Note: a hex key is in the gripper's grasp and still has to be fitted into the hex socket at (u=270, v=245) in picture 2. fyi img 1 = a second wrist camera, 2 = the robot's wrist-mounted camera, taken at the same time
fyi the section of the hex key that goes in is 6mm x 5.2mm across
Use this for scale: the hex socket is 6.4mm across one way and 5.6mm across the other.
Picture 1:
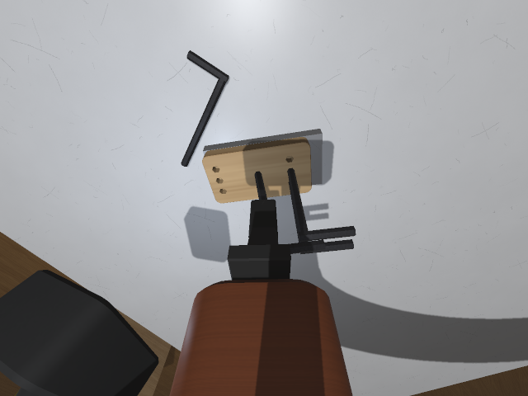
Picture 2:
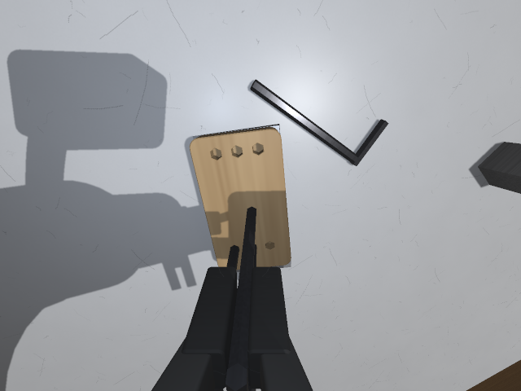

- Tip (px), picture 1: [257, 173]
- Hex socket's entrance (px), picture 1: [289, 159]
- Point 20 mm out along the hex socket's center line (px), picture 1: [292, 172]
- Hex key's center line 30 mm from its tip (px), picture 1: [262, 195]
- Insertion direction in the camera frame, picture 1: [-0.01, -0.61, 0.80]
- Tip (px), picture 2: [251, 210]
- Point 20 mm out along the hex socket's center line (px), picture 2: [271, 267]
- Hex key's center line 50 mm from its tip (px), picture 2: [245, 283]
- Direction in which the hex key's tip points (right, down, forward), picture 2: [0.01, -0.49, 0.87]
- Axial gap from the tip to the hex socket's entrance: 2.6 mm
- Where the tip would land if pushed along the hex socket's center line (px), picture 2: [252, 208]
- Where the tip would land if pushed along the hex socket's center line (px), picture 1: [257, 172]
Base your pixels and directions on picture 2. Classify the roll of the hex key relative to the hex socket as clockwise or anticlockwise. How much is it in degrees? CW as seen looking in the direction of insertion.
Hard to tell from this view: probably between 28° clockwise and 2° anticlockwise. I'd look again from closer, or from another side.
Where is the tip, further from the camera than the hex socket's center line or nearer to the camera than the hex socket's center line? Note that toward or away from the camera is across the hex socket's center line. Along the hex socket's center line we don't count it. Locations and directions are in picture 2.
Nearer
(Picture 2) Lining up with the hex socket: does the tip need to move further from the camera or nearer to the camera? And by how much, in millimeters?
Further, 26.3 mm
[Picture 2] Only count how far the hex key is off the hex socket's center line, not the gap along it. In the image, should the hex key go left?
No
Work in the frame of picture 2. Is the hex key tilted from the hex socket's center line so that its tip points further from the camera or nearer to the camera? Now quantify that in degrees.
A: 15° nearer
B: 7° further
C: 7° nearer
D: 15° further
C
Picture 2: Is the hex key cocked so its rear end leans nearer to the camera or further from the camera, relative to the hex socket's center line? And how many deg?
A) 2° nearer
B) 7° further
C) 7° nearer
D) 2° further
B
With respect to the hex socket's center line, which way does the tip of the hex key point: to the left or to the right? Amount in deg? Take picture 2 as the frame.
Right, 1°
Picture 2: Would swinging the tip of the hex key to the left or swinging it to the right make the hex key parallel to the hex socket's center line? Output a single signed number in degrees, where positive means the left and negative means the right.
1
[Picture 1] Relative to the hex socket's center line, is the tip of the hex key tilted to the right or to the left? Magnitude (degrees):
Left, 7°
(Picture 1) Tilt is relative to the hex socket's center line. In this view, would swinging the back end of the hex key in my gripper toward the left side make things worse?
No
